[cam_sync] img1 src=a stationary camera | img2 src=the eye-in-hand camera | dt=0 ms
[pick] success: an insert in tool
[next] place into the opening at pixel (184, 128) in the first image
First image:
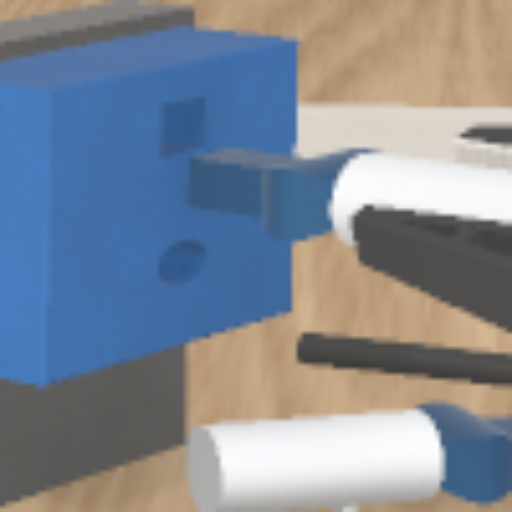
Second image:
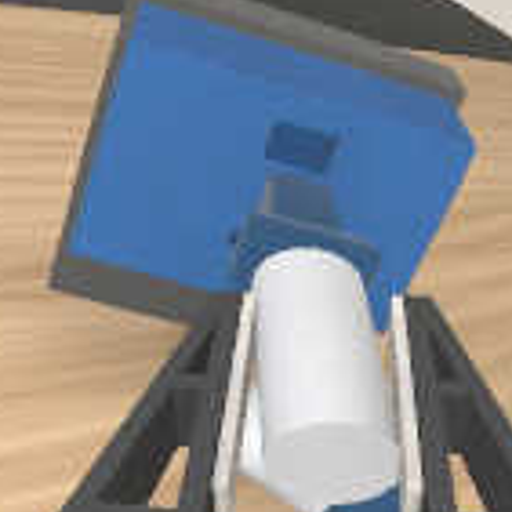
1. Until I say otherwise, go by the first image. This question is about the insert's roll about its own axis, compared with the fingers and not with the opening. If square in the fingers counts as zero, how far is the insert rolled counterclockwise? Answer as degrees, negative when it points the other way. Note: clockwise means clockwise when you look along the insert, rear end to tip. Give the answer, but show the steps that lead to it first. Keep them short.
Across its tip, its midline runs from (208, 199) to (209, 153)
Square in the fingers, that would run from (212, 197) to (204, 156)
So it's rolled about 20° clockwise
Answer: -20

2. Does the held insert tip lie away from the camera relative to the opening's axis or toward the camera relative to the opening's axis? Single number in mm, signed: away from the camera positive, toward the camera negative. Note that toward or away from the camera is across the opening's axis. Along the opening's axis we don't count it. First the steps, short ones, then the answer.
The first image: tip at (208, 176), opening at (184, 128)
The second image: tip at (294, 196), opening at (301, 149)
Let g be the gap along the axis, d the offset away from the first image's camera, and s the offset downward in the first image
s ≈ 7.0 mm
In the first image it looks 4.7 mm out along the axis: 0.82 g + 0.57 d = 4.7
In the second image it looks -2.6 mm across the axis (right is positive): 0.75 d - 0.67 s = -2.6
Solving: g = 3.8 mm, d = 2.8 mm
Answer: 2.8

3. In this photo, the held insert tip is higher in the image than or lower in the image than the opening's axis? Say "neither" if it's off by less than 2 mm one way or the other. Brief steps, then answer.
Tip at (208, 176), opening at (184, 128)
Gap along the axis ≈ 3.9 mm
Pushed straight in, it lands at (188, 174)
Its miss has a component of 44.5 px down in the image
Scale that way ≈ 6.4 px/mm
Offset = 44.5 / 6.4 = 7.0 mm
Answer: Lower

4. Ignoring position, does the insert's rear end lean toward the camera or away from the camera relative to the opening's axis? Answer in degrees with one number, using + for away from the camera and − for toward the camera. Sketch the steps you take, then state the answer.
If it were straight, the insert would be seen about 56° from end-on
It's seen about 56° from end-on
Its rear end leans 56 - 56 = 0°
Answer: 0

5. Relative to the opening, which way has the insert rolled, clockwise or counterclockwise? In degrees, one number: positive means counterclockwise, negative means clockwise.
0
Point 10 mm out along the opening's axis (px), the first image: (237, 135)
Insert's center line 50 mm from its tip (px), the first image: (486, 216)
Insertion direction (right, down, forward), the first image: [-0.76, -0.16, 0.64]
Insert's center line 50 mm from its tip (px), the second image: (322, 381)
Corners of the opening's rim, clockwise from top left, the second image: (277, 121), (339, 140), (323, 177), (263, 159)
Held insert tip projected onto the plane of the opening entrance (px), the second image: (293, 185)

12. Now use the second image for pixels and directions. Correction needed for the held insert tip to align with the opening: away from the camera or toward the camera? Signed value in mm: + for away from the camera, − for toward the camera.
-7.1

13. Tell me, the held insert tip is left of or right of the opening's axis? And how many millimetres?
Left, 2.5 mm

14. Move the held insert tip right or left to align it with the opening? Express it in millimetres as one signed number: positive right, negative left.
2.5

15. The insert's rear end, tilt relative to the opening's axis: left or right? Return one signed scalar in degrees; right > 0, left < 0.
0
